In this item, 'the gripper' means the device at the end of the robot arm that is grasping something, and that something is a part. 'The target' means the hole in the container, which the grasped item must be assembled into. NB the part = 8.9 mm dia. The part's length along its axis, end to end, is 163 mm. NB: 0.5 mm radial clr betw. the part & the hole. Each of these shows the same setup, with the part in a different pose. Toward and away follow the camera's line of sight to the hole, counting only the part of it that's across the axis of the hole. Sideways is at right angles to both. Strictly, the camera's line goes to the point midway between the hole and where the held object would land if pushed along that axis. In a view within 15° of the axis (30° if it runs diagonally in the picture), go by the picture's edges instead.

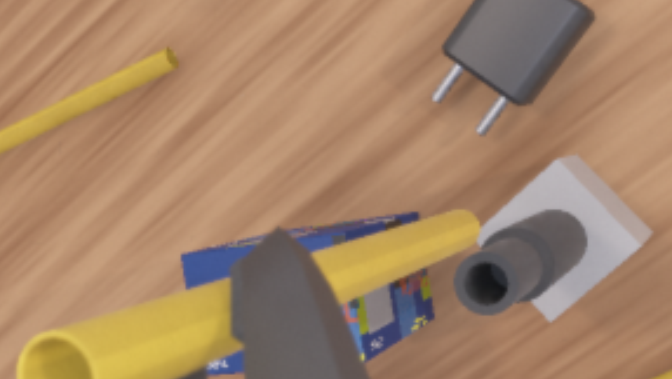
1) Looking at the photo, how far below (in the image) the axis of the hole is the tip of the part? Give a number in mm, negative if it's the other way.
-12.6
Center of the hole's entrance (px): (485, 283)
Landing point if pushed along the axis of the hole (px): (464, 227)
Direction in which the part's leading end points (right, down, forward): [0.42, -0.08, 0.90]

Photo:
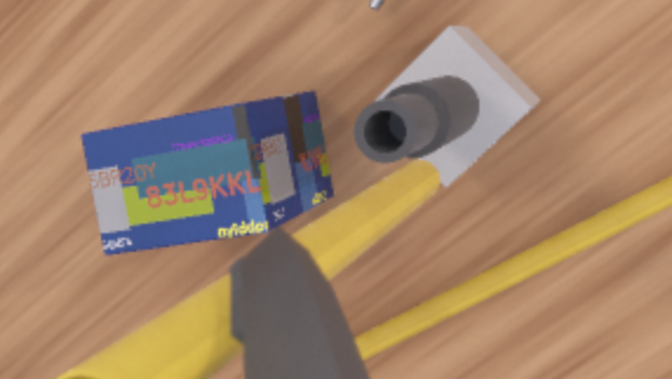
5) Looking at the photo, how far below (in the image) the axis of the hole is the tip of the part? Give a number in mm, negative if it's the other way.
10.2
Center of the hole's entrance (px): (385, 131)
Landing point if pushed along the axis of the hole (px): (423, 177)
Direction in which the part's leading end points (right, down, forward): [0.36, -0.17, 0.92]

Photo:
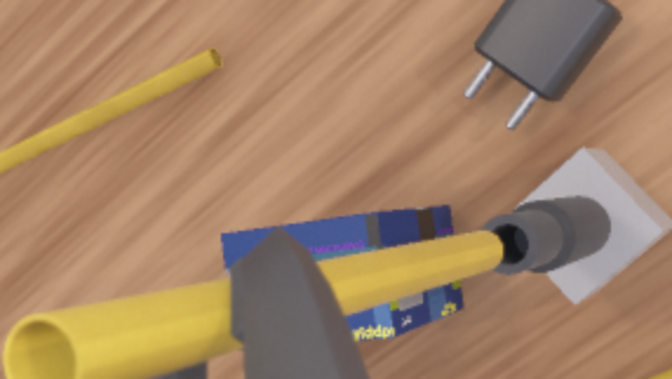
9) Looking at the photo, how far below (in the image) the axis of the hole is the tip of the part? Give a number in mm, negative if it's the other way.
0.0
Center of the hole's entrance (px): (507, 244)
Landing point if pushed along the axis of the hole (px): (507, 244)
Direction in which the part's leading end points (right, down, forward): [0.46, -0.04, 0.89]

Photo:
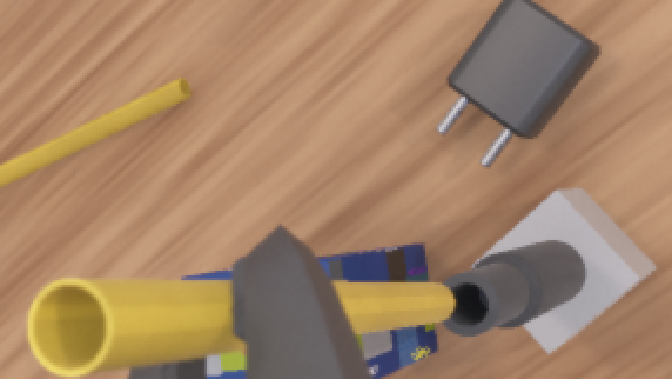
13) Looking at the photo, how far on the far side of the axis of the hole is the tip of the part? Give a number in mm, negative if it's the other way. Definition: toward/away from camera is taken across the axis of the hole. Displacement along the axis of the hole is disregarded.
5.4
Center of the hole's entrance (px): (466, 304)
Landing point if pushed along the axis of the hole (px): (440, 300)
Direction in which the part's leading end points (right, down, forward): [0.38, 0.05, 0.92]

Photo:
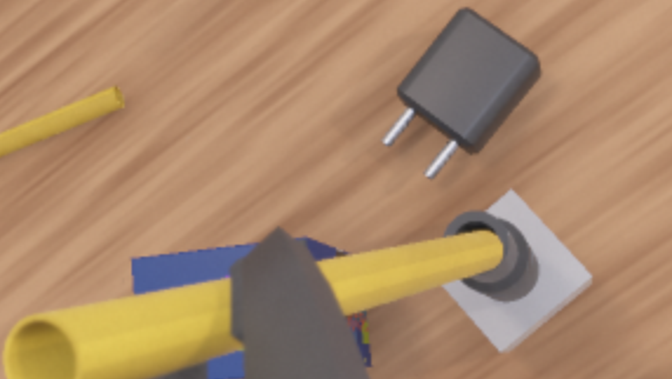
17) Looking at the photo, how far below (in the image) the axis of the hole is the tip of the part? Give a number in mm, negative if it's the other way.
2.0
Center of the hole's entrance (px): (475, 242)
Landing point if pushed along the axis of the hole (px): (484, 251)
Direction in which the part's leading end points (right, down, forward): [0.46, -0.04, 0.89]

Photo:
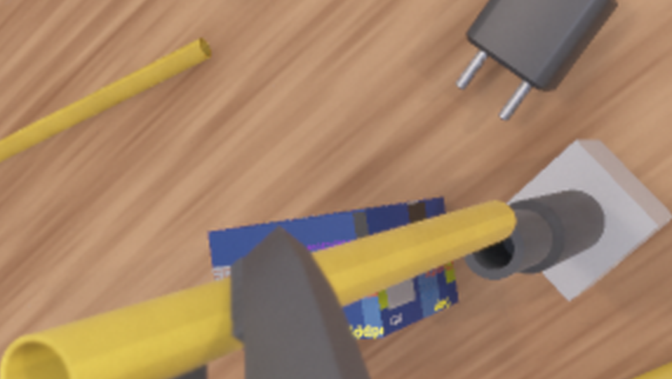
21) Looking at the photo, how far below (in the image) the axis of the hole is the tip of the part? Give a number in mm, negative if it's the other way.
-7.7
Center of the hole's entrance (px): (492, 248)
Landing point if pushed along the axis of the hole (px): (511, 216)
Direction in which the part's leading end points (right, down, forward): [0.48, -0.09, 0.87]

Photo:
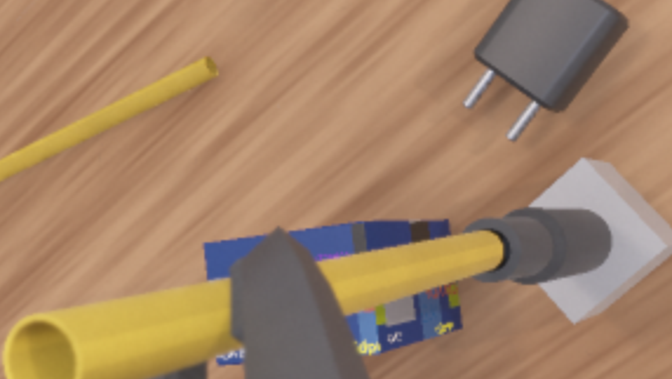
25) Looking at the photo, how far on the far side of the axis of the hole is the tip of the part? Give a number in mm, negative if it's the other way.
0.0
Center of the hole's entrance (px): (488, 250)
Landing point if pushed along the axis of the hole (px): (488, 250)
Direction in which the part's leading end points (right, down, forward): [0.46, -0.04, 0.89]

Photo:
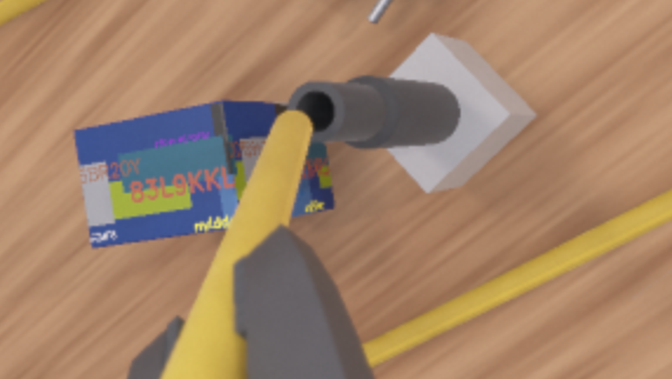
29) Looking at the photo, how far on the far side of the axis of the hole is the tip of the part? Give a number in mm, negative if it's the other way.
1.8
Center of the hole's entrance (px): (315, 111)
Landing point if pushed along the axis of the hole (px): (308, 129)
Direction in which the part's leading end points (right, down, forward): [0.13, -0.27, 0.95]
